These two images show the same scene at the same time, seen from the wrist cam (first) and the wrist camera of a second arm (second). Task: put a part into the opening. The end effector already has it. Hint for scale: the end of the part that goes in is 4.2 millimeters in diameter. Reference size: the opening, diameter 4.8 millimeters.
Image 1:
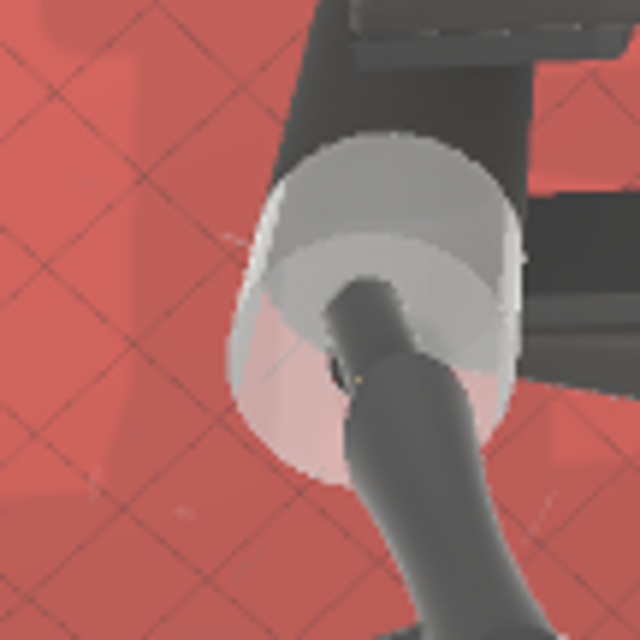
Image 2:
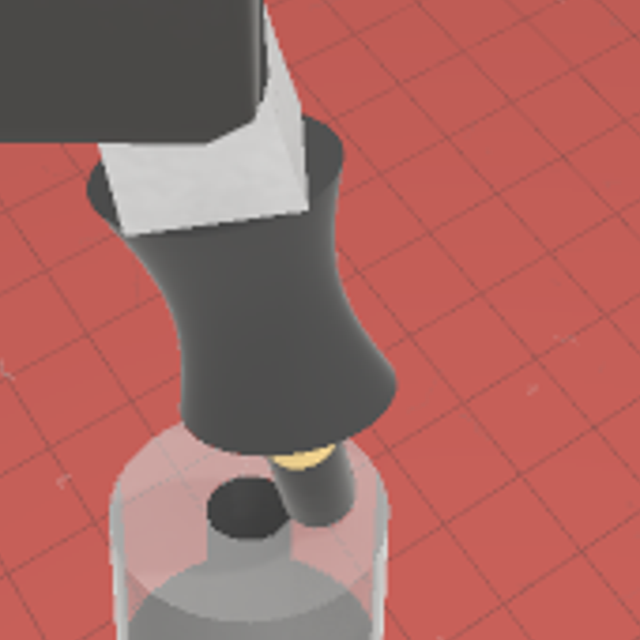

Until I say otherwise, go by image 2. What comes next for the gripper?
Swing the part's tail end 10° right and 17° away from the camera, pivoting on its tip. Shift the part 4.0 mm left. Then push it straight in.
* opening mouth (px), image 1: (372, 363)
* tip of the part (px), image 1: (361, 309)
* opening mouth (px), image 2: (249, 507)
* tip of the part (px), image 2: (319, 494)
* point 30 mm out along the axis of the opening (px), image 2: (245, 60)
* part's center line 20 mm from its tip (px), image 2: (257, 301)
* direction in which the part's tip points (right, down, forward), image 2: [0.16, 0.67, 0.73]
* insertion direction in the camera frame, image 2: [-0.01, 0.86, 0.51]
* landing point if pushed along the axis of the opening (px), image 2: (319, 508)
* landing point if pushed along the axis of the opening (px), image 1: (363, 298)
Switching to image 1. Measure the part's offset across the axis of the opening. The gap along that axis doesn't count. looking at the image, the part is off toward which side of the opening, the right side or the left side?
the left side
